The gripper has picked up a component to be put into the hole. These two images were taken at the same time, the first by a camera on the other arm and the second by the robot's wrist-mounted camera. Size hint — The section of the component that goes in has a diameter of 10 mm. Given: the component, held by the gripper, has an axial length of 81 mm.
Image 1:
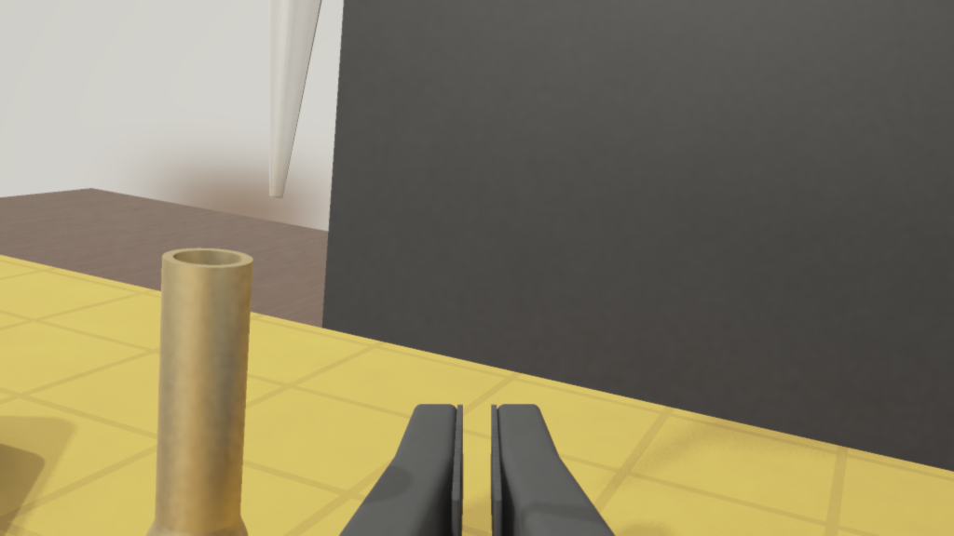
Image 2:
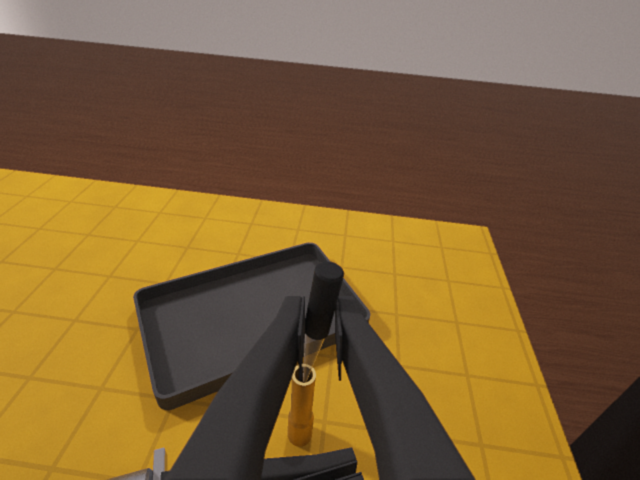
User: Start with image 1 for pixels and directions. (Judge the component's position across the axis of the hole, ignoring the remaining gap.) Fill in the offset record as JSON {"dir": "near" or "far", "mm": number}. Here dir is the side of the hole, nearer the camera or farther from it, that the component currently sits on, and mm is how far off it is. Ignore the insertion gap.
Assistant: {"dir": "near", "mm": 5.1}
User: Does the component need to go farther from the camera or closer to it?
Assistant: Farther from the camera, by 5.1 mm.
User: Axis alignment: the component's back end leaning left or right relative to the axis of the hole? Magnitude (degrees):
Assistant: right, 3°
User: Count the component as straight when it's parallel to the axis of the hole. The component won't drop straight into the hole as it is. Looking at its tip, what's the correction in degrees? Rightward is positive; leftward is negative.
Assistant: +3°
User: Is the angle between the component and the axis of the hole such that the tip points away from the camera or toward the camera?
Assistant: toward
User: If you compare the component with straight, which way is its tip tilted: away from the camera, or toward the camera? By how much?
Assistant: Toward the camera, 4 degrees
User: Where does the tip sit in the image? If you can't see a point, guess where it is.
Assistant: (275, 196)
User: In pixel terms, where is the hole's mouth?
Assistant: (208, 257)
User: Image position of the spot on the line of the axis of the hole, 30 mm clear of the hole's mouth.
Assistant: (216, 60)
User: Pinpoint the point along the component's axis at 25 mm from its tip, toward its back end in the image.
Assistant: (292, 27)
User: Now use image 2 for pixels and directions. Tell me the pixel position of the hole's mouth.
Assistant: (303, 374)
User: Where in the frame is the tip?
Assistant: (304, 381)
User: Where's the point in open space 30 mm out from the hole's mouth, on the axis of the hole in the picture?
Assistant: (306, 341)
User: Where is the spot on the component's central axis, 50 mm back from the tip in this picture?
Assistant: (318, 319)
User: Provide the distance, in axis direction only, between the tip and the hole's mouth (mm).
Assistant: 10.9 mm
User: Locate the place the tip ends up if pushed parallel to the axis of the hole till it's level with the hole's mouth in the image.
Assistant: (303, 392)
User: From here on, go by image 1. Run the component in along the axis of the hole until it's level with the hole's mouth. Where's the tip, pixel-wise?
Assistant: (272, 267)
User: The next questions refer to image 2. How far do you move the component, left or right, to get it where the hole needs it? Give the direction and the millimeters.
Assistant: 0.7 mm left
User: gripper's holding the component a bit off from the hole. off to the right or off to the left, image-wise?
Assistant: to the right
